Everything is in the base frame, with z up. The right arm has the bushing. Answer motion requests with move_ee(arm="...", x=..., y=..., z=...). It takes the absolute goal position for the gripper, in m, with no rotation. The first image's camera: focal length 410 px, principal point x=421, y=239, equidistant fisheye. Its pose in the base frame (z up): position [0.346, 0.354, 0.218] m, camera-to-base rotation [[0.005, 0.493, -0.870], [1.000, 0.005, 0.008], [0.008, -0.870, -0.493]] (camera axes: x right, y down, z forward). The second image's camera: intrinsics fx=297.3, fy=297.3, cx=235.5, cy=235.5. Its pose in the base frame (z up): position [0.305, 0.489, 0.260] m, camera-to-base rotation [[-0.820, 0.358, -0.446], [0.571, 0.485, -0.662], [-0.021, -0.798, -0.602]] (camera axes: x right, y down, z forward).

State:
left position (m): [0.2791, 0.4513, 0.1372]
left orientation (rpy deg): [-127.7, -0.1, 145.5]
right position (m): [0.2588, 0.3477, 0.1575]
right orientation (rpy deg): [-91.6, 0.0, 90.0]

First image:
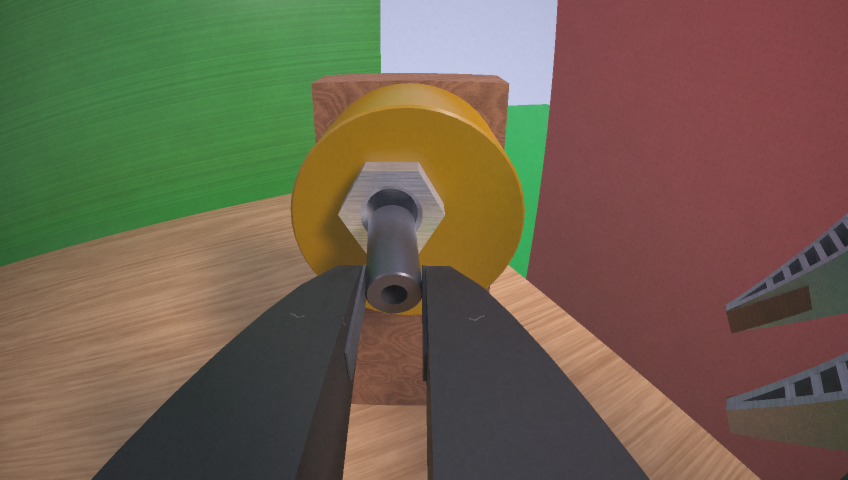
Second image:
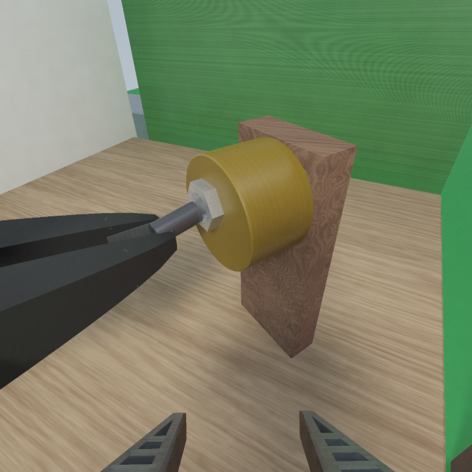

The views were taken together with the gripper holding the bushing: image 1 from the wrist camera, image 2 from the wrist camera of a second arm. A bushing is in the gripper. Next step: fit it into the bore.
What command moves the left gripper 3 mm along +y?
move_ee(arm="left", x=0.2791, y=0.4543, z=0.1372)
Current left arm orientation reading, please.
[-127.7, -0.1, 145.5]
